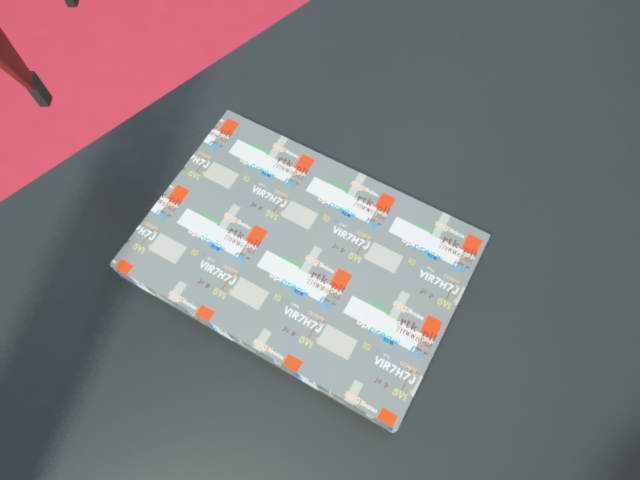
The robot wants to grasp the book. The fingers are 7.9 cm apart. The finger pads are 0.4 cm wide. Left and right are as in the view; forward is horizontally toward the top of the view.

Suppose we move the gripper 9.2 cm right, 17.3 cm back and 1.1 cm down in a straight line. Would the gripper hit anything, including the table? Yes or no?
No
